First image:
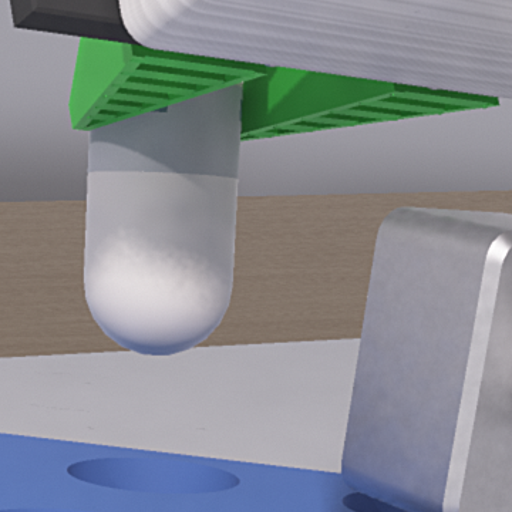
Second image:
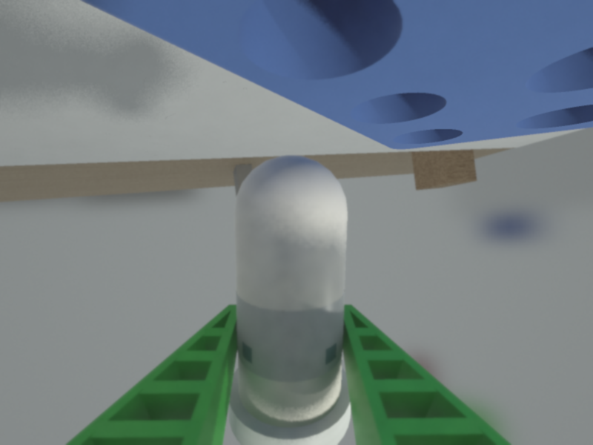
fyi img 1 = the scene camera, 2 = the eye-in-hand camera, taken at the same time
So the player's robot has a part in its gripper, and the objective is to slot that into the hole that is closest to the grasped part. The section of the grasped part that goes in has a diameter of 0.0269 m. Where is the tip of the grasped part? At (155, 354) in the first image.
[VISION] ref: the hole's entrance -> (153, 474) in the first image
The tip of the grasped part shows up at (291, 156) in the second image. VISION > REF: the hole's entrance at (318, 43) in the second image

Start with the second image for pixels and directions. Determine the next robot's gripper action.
Tilt the part's back end 4° to the near side, pivoting on its tip. Shift the part 0.0058 m right and 0.0089 m to the near side. Then guide it straight in.
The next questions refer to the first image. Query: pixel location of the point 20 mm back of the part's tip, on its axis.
(160, 243)
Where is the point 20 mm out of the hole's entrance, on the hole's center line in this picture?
(161, 362)
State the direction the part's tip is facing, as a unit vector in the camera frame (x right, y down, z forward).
[-0.04, 0.99, 0.12]
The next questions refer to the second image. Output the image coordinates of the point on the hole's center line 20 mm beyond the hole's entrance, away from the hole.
(318, 148)
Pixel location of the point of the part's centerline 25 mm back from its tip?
(290, 259)
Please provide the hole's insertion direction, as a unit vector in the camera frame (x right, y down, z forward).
[-0.01, -1.00, -0.08]
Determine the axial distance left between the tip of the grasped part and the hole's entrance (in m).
0.0201
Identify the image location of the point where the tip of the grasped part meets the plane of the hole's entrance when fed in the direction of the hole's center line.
(290, 67)
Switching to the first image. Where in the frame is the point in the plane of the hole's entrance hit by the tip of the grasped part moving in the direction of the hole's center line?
(147, 463)
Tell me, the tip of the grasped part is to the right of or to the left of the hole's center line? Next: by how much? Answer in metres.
0.0012 m left
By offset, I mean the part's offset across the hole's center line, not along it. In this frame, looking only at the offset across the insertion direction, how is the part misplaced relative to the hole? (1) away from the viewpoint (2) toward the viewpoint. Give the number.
1
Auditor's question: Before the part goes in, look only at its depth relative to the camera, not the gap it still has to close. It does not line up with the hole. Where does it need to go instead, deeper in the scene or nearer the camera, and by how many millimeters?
Nearer the camera, 10.6 mm
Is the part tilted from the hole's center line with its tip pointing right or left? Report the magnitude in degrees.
1° right
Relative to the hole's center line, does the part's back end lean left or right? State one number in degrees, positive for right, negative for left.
-1
